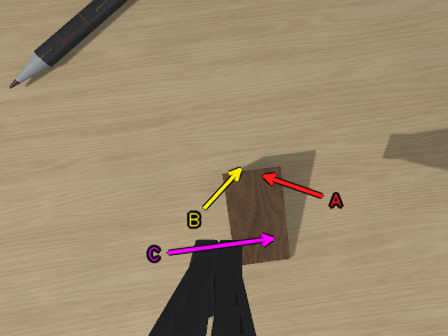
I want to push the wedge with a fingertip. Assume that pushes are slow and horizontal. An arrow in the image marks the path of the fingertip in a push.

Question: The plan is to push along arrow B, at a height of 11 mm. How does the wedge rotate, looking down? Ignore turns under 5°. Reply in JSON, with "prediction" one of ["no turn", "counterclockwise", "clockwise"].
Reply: {"prediction": "clockwise"}
